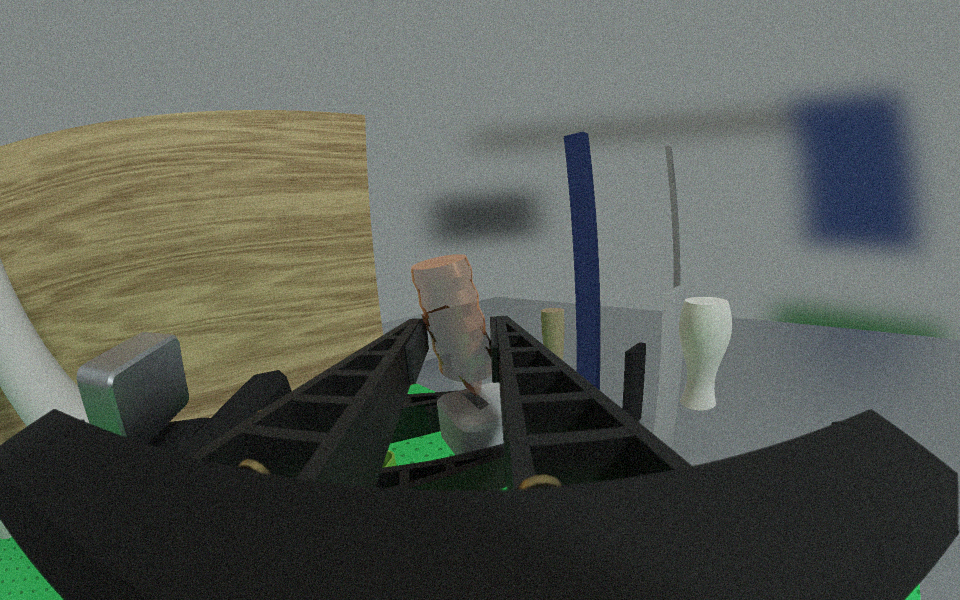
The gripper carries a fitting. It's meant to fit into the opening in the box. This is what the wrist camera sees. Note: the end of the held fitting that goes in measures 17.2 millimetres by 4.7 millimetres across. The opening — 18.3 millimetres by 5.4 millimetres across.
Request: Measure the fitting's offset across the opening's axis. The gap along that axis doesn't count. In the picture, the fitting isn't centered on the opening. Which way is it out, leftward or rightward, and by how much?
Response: Leftward, 0.7 mm
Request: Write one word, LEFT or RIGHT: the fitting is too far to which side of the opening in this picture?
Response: LEFT
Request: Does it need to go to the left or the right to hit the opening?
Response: right
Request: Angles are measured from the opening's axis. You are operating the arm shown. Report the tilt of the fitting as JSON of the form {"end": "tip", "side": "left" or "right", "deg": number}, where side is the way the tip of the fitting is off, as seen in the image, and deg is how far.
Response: {"end": "tip", "side": "right", "deg": 10}
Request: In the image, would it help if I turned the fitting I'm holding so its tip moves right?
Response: No
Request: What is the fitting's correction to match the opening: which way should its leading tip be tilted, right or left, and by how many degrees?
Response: Left, 10 degrees
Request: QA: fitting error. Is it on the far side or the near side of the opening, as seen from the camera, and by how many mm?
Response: Far side, 7.3 mm
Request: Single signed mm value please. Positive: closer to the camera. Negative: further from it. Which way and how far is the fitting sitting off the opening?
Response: -7.3
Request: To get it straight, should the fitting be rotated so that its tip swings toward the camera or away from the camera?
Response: Toward the camera
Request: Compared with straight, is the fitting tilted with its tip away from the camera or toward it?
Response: It's tilted with its tip away from the camera.
